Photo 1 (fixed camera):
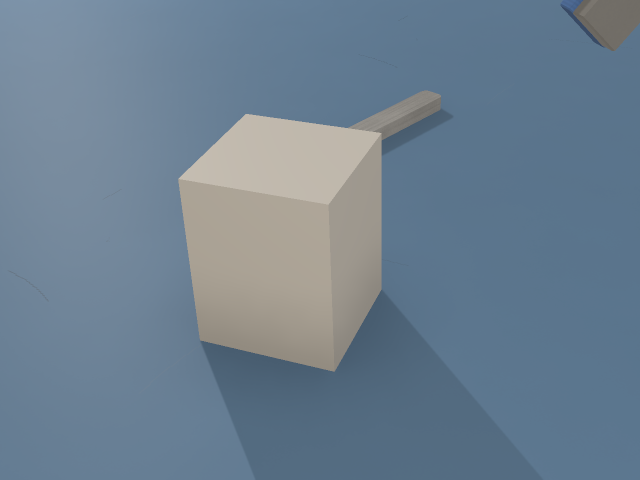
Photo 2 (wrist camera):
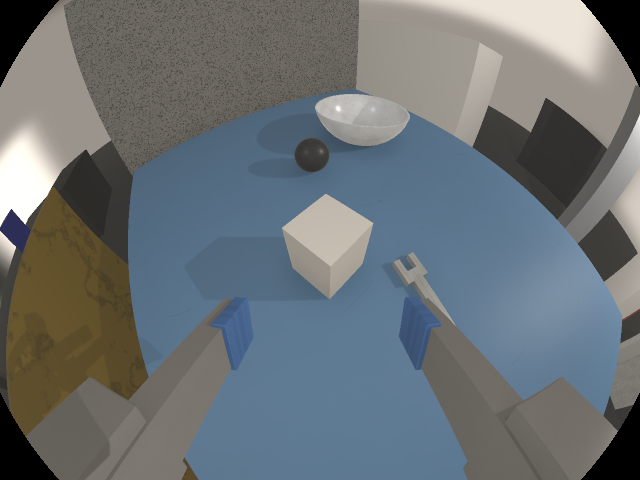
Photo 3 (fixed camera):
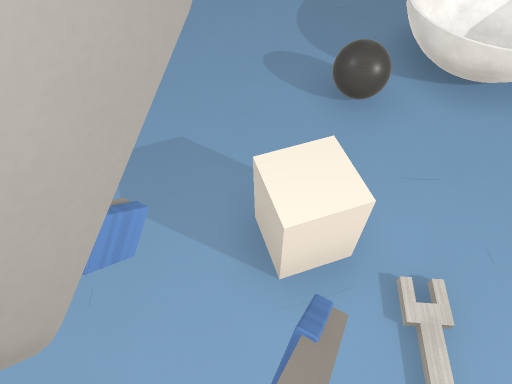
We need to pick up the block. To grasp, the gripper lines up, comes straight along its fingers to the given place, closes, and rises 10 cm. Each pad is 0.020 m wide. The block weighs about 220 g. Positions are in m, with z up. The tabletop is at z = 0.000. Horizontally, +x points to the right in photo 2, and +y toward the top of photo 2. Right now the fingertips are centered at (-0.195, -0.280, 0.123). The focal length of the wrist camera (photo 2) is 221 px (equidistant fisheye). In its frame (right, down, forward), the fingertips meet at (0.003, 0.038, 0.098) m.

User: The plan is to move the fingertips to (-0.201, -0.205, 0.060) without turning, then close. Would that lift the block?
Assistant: No
